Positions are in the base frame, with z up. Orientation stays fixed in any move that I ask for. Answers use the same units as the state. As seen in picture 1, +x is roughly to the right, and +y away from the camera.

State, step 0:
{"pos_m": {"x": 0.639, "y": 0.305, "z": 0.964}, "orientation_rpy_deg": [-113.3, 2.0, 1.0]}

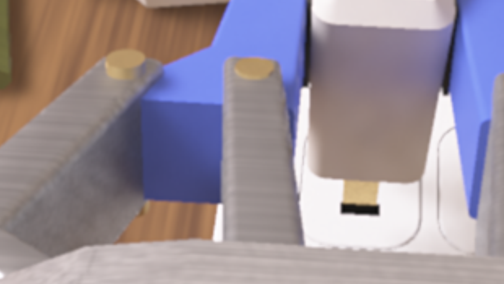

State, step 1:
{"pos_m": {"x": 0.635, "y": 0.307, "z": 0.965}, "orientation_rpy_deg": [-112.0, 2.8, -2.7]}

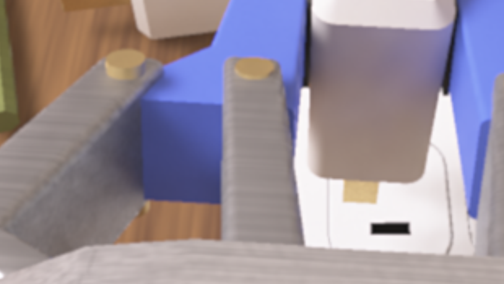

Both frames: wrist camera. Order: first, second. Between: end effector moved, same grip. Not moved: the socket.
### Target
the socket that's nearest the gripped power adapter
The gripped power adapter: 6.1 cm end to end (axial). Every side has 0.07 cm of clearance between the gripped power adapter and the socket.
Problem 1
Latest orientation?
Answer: [-112.0, 2.8, -2.7]

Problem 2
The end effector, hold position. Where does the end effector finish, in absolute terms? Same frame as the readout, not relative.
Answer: {"x": 0.635, "y": 0.307, "z": 0.965}
